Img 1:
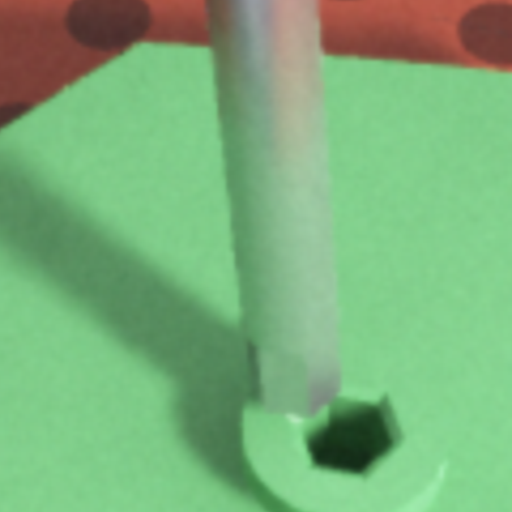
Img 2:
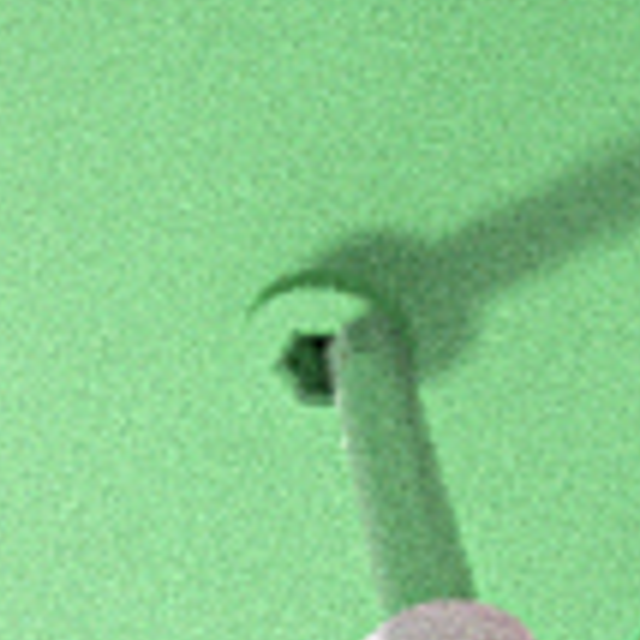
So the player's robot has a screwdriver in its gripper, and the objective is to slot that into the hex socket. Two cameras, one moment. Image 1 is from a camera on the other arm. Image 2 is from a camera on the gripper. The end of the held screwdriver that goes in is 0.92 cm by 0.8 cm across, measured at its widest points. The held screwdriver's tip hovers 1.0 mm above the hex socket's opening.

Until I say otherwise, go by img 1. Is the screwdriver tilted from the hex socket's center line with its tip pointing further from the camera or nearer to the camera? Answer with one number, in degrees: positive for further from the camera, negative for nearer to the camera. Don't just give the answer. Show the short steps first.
If it were straight, the screwdriver would be seen about 31° from end-on
It's seen about 42° from end-on
Its tail end leans 42 - 31 = 11° further from the camera, so its tip points nearer to the camera
Answer: -11
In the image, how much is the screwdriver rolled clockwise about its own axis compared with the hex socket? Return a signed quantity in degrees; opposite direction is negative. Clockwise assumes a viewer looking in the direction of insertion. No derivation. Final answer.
0
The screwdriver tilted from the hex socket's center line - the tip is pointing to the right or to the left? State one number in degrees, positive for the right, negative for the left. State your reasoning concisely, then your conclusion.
Tip at (296, 389)
30 mm back along its center line: (276, 162)
If it were straight, that would be at (305, 210)
The difference has a component of 33.8 px to the left
At about 11.54 px/mm, that's 33.8 / 11.54 = 2.9 mm
Its tail end leans asin(2.9 / 30) = 6° that way, so its tip points to the right
Answer: 6
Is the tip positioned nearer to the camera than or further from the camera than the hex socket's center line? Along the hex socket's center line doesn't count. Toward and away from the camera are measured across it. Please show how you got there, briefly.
Img 1: tip at (296, 389), hex socket at (345, 428)
Img 2: tip at (366, 347), hex socket at (324, 368)
Let g be the gap along the axis, d the offset away from img 1's camera, and s the offset to the right in img 1
s ≈ -5.1 mm
In img 1 it looks 3.4 mm out along the axis: 0.51 g + 0.86 d + 0.02 s = 3.4
In img 2 it looks 4.0 mm across the axis (right is positive): 0.99 d - 0.11 s = 4.0
Solving: g = 1.0 mm, d = 3.5 mm
Answer: further
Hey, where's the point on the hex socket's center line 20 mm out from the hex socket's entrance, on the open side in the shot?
(356, 316)
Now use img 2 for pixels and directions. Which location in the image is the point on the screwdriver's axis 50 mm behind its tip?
(426, 595)
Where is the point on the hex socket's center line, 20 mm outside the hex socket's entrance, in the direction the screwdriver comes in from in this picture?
(303, 461)
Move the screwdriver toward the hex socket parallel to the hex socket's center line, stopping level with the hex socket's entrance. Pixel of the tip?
(367, 343)
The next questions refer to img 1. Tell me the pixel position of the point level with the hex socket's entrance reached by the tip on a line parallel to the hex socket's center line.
(296, 394)
